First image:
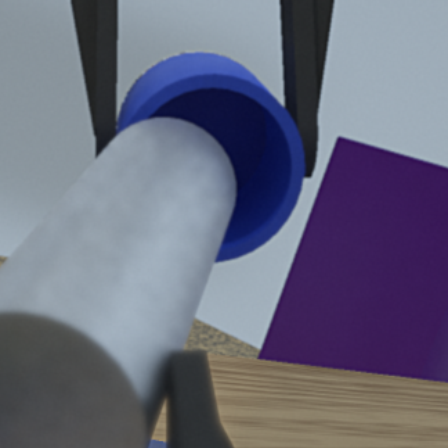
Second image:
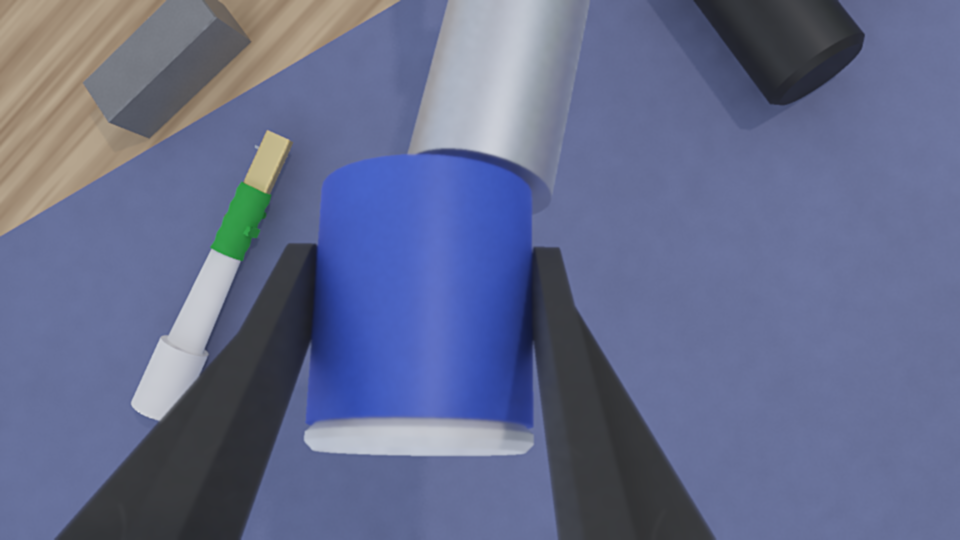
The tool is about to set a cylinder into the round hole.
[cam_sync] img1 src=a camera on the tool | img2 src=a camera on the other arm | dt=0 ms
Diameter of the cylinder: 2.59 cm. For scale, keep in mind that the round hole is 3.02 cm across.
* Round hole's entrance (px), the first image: (210, 171)
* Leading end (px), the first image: (165, 189)
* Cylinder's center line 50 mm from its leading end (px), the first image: (109, 284)
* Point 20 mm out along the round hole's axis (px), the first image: (219, 196)
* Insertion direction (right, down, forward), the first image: [-0.01, -0.38, 0.93]
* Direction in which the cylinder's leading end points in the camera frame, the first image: [0.19, -0.42, 0.89]
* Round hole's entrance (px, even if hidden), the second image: (427, 196)
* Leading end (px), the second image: (477, 185)
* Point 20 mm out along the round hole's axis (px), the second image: (430, 89)
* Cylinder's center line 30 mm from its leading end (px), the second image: (510, 40)
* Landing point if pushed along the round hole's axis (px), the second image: (477, 203)
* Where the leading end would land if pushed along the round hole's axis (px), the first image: (164, 185)
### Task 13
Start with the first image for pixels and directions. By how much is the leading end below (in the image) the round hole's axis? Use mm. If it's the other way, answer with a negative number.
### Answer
2.5
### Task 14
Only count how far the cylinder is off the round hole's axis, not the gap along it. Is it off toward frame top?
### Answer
No
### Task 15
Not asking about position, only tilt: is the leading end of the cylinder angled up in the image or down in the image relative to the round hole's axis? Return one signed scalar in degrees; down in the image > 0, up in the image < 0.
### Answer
-3
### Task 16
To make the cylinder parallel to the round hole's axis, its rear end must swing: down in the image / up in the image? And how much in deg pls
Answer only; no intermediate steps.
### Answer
Up, 3°
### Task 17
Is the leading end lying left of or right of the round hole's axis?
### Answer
Left
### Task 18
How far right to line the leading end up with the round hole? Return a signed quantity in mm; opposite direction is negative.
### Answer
8.4
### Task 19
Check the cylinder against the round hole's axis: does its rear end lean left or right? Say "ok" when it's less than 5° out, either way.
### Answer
Left
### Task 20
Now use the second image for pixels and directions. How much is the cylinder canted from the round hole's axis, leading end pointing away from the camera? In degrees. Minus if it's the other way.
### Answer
-3
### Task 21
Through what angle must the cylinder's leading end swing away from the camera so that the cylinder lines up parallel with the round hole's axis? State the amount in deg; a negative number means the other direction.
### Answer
3
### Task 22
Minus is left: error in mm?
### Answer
8.4 mm
